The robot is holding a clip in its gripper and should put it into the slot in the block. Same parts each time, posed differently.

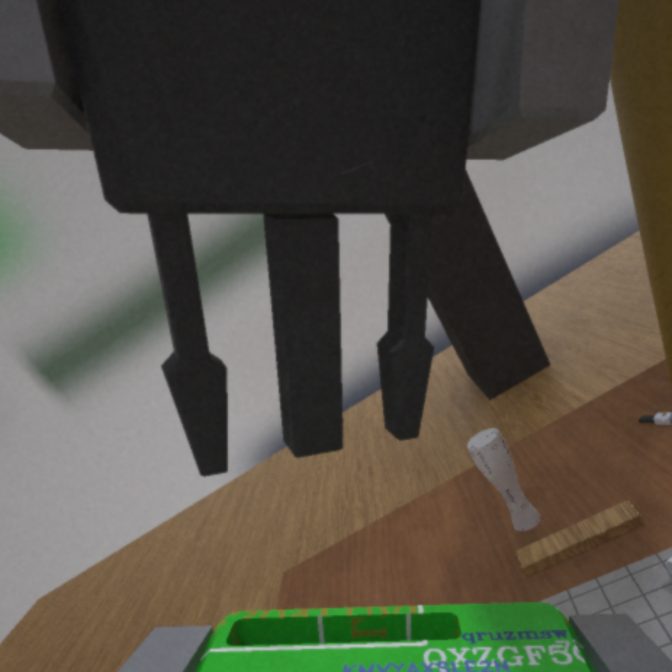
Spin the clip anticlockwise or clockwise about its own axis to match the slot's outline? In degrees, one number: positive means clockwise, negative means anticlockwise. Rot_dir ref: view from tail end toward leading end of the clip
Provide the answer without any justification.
25
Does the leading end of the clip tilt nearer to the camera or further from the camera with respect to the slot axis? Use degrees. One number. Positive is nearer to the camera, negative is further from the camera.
-9
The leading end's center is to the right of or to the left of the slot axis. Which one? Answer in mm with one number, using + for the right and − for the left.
-3
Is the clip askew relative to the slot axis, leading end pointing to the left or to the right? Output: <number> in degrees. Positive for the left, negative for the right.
2
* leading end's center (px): (313,447)

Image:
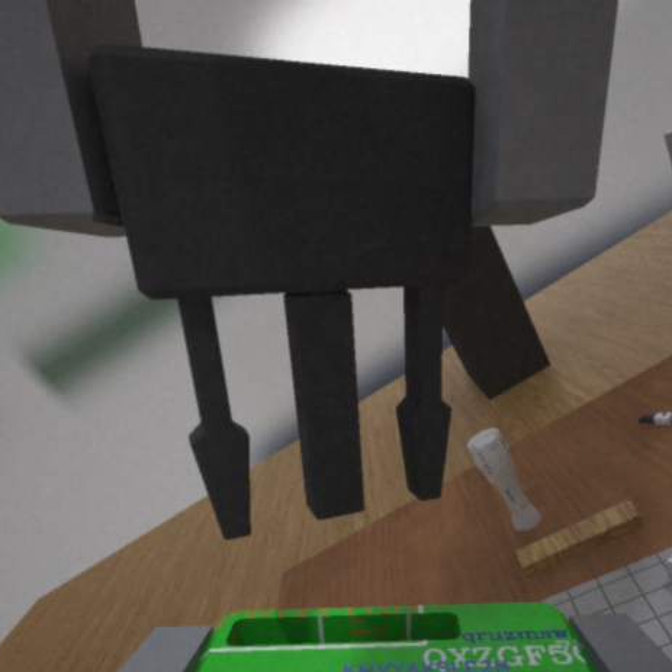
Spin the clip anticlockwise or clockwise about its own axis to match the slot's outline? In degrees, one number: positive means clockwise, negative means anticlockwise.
21
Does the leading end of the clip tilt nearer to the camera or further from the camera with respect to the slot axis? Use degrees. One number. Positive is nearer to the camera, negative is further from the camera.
-1
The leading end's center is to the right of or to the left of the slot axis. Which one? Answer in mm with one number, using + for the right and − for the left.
0
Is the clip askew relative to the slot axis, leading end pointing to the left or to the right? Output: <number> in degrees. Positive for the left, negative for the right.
-1
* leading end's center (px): (335,509)

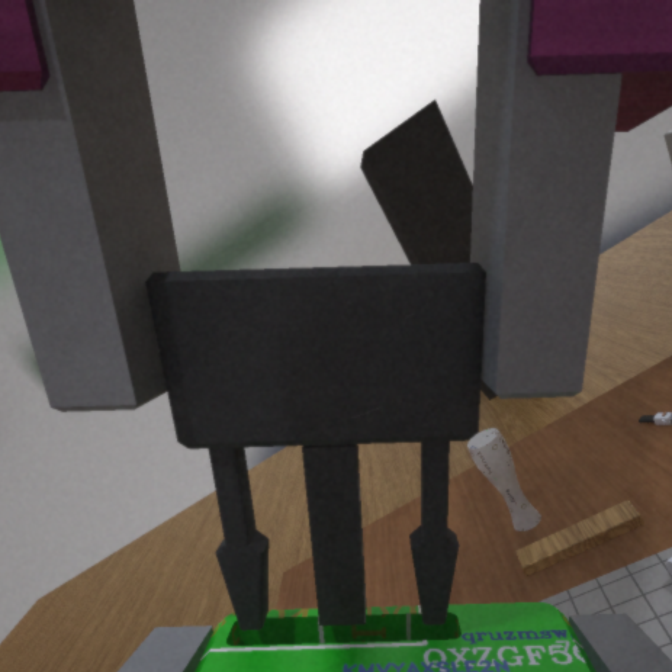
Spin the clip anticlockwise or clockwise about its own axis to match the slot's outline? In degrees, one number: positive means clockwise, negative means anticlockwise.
0
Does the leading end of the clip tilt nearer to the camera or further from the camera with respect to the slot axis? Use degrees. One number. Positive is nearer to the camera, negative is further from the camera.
0
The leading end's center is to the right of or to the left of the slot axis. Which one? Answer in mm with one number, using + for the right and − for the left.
0
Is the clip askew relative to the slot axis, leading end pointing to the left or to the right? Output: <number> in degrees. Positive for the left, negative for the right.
0
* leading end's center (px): (343,616)

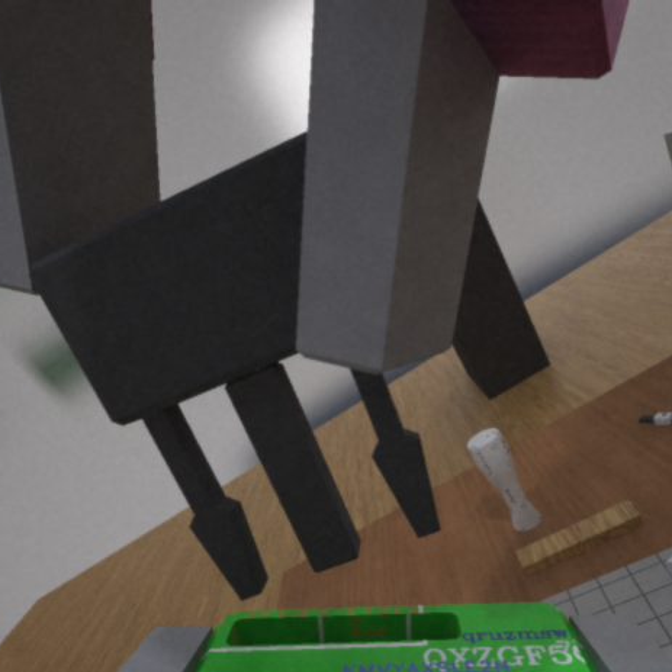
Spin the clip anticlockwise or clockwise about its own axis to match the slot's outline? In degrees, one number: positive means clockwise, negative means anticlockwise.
-1
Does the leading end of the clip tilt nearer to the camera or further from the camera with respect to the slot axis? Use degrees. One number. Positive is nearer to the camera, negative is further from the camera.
7
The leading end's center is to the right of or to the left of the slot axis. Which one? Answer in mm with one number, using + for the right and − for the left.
0
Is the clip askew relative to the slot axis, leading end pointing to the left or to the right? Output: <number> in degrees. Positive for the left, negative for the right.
-19
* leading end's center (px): (339,559)

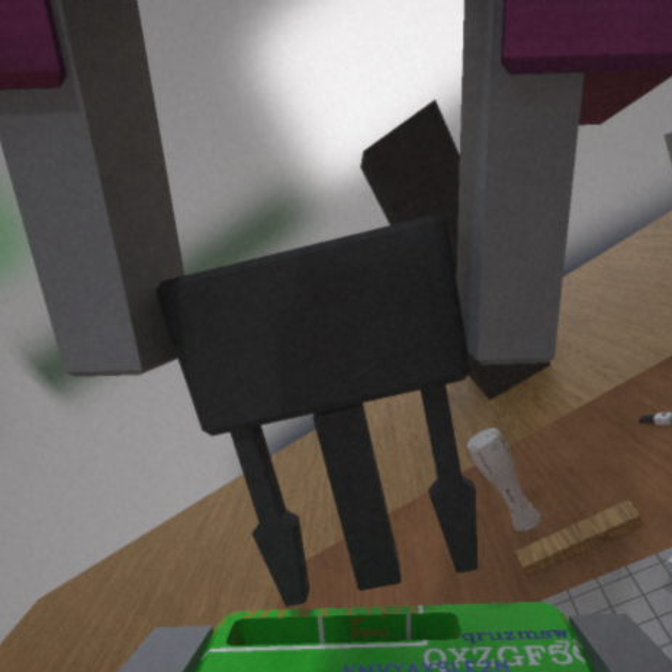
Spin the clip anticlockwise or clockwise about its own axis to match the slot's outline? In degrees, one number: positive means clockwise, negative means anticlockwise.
0
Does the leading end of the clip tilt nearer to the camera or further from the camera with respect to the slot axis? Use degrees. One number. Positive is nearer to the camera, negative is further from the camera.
6
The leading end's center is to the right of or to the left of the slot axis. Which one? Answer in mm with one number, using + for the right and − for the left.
6
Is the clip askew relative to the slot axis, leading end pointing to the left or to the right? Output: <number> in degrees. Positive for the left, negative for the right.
-10
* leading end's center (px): (380,580)

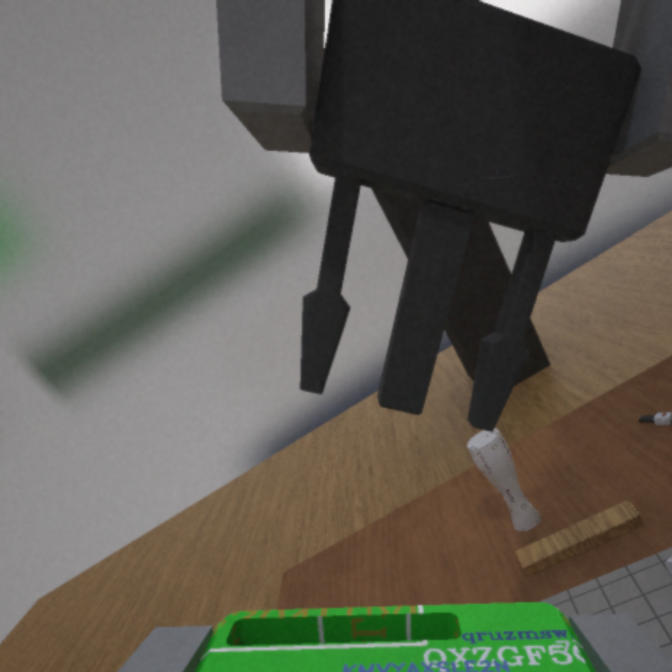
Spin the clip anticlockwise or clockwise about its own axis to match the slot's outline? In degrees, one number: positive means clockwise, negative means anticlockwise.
3
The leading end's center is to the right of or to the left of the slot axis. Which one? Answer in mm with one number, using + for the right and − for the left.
10
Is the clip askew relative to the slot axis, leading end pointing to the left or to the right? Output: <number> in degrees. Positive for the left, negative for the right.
15
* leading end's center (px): (398,407)

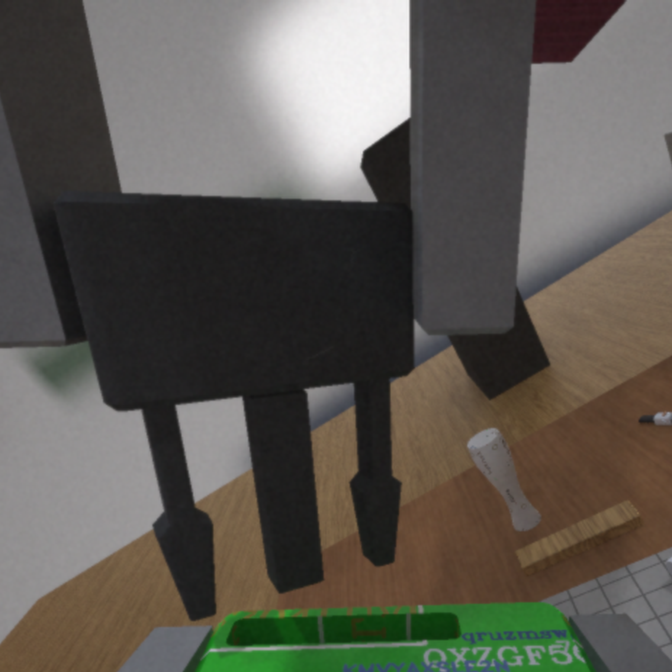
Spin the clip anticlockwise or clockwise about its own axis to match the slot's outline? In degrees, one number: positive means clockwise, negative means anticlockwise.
27
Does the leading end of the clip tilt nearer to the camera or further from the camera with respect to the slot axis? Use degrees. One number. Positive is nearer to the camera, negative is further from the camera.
0
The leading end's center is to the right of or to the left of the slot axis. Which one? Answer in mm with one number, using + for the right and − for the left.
-7
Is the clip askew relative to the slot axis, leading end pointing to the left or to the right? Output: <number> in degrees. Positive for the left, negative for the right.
0
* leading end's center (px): (295,580)
